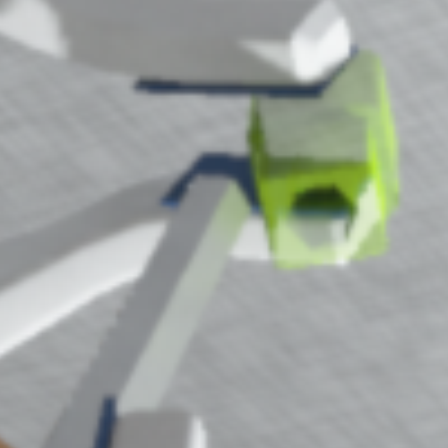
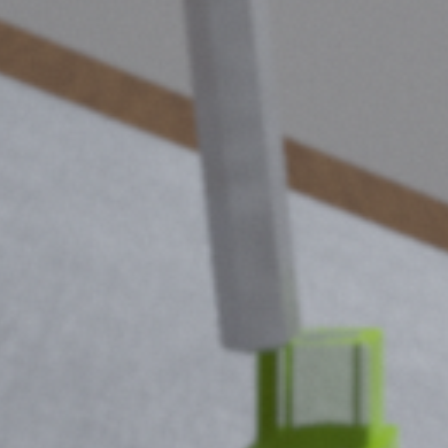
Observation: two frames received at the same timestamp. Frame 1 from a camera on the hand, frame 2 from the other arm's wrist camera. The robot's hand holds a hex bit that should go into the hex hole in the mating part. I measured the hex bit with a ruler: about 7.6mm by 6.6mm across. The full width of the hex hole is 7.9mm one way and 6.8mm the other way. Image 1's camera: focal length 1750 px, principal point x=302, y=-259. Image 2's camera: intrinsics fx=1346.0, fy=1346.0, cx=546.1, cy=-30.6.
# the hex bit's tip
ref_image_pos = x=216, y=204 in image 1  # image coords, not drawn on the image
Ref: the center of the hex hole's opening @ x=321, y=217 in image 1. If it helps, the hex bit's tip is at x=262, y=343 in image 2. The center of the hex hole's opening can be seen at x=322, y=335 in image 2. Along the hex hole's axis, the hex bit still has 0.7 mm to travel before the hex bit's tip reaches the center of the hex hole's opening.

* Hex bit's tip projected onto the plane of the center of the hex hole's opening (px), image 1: x=216, y=200

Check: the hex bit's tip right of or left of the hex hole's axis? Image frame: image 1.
Left

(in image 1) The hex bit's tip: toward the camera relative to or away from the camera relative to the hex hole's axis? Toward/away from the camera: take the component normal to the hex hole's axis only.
Toward

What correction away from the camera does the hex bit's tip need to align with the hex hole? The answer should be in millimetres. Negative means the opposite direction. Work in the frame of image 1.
1
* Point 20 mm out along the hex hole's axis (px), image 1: x=318, y=330
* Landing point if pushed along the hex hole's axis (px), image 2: x=262, y=351
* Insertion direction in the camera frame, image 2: [0.02, 0.99, -0.13]
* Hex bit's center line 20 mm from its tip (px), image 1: x=164, y=304

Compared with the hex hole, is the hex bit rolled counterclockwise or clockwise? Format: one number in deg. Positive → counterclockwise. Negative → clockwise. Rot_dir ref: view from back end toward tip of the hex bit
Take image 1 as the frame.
-10

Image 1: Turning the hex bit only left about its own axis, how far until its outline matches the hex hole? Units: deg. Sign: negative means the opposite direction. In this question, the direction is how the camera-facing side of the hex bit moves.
10
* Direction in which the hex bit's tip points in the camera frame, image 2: [0.10, 0.99, 0.02]

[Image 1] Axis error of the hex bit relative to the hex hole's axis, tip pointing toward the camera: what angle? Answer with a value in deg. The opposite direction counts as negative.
-2

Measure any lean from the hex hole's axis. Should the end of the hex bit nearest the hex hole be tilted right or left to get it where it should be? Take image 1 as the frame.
left
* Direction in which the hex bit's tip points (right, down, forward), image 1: [0.19, -0.21, 0.96]
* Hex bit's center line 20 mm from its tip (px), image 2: x=239, y=130
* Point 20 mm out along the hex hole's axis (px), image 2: x=322, y=135
